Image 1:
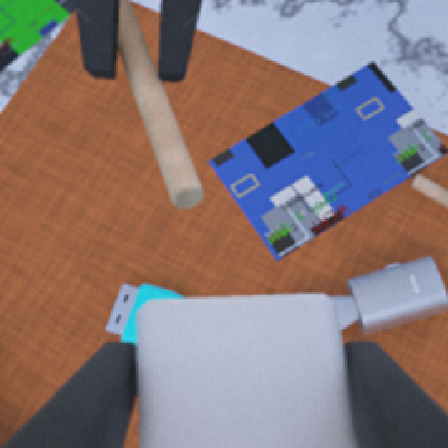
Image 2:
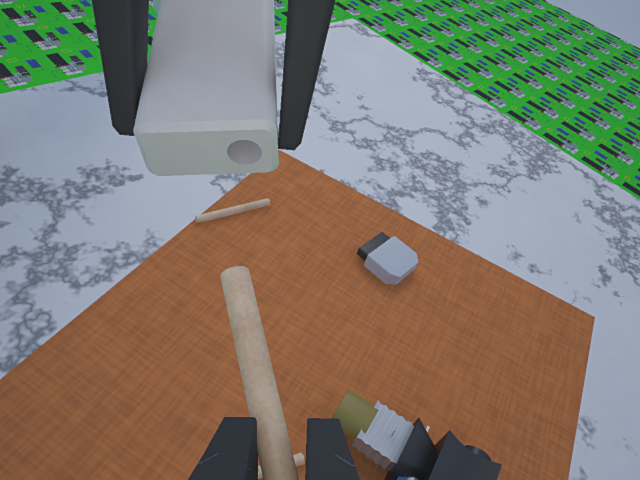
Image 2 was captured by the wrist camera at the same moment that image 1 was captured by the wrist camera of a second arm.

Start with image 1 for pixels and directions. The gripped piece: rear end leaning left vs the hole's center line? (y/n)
yes
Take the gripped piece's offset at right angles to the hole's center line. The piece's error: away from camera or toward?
Away from the camera.
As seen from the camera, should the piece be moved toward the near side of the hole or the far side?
near
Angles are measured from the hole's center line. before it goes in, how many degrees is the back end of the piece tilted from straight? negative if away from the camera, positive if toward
-10°
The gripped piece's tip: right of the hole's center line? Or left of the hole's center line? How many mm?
2 mm right
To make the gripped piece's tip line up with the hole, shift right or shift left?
left
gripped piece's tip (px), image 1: [188, 199]
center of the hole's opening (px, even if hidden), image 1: [184, 316]
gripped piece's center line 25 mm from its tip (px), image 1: [155, 109]
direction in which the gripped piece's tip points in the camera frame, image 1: [0.30, 0.70, -0.65]
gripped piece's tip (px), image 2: [234, 271]
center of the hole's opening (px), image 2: [244, 152]
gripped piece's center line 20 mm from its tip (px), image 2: [255, 364]
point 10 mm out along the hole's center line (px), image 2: [243, 185]
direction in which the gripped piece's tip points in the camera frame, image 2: [-0.27, -0.88, 0.39]
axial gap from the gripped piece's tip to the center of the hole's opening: 27 mm
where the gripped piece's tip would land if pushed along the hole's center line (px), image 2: [237, 177]
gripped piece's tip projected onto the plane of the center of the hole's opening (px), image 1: [197, 335]
